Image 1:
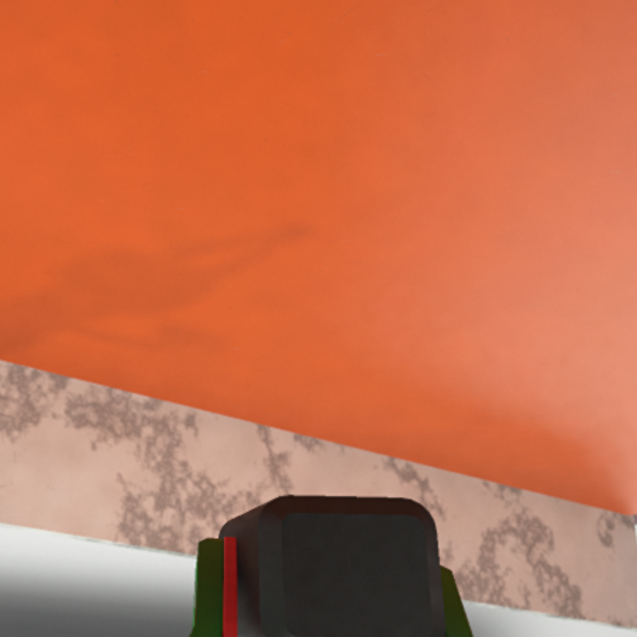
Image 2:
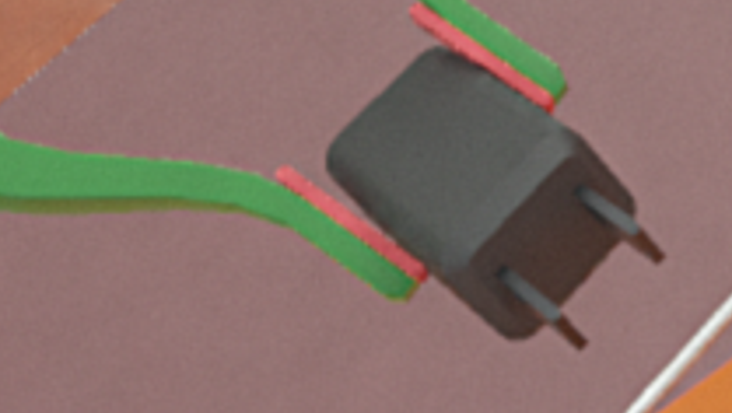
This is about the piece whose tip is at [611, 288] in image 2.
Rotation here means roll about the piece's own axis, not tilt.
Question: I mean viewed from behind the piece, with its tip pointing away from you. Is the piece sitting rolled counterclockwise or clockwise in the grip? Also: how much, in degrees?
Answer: counterclockwise, 5°
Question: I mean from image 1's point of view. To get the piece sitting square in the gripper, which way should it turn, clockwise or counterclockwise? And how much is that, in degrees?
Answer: clockwise, 5°
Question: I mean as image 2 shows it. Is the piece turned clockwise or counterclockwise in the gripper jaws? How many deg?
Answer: clockwise, 5°
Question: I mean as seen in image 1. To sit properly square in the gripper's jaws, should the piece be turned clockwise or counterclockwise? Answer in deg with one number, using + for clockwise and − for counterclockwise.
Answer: 5
